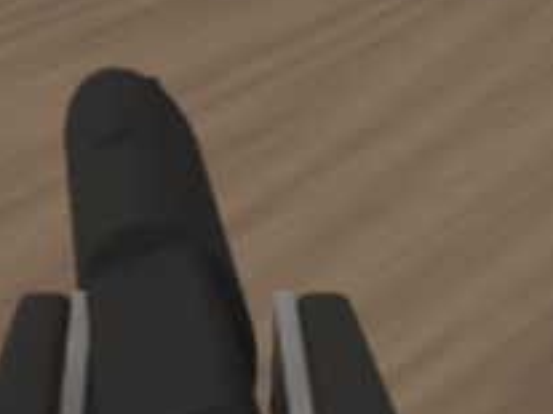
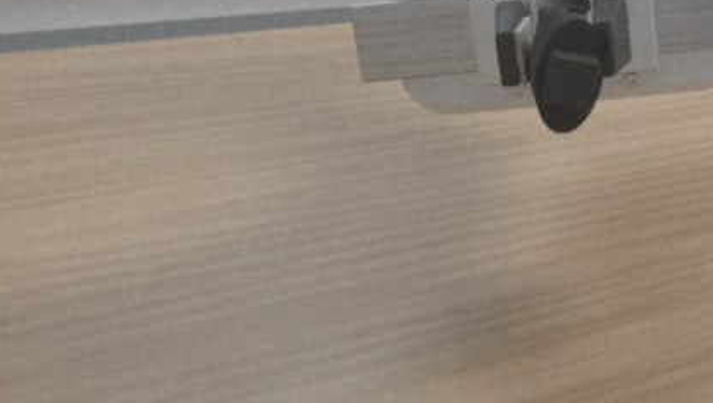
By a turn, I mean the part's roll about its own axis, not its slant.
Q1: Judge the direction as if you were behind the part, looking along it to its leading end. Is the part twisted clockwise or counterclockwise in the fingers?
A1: counterclockwise

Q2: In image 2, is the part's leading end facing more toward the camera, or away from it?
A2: toward
